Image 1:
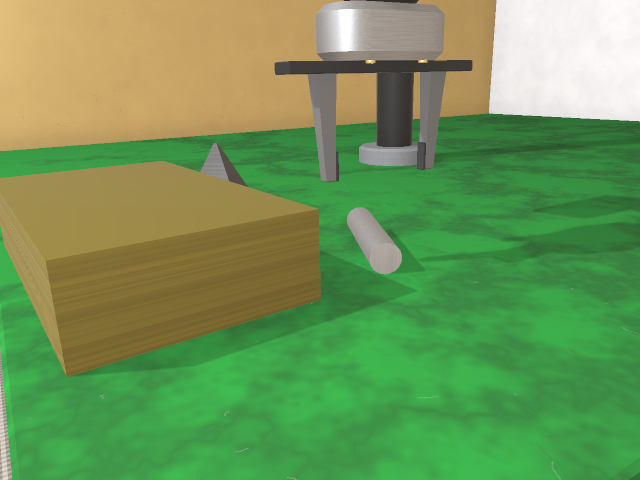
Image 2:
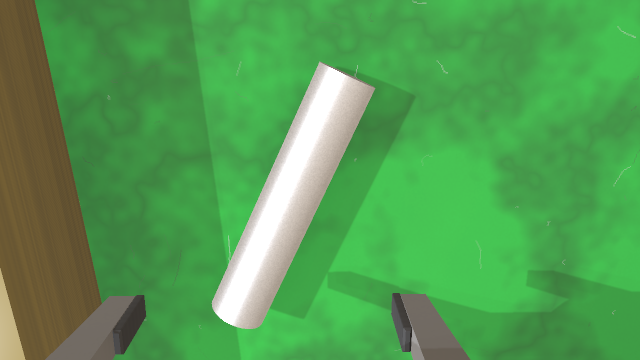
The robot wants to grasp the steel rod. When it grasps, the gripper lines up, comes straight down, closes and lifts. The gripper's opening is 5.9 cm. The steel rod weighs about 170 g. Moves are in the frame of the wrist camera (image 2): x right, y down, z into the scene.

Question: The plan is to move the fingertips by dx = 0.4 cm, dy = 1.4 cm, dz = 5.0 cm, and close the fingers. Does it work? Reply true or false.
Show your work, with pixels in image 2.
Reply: Open fingertips: (207, 308) and (381, 307)
Their height above the table: 0.5 cm
Way in: clear.
The fingers overlap it by 1.3 cm from their tips.
They only catch its edge, so the first finger pushes it aside.
Answer: false

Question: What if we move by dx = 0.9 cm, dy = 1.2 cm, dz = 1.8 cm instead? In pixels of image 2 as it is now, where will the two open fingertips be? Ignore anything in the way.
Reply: (201, 332) and (415, 330)
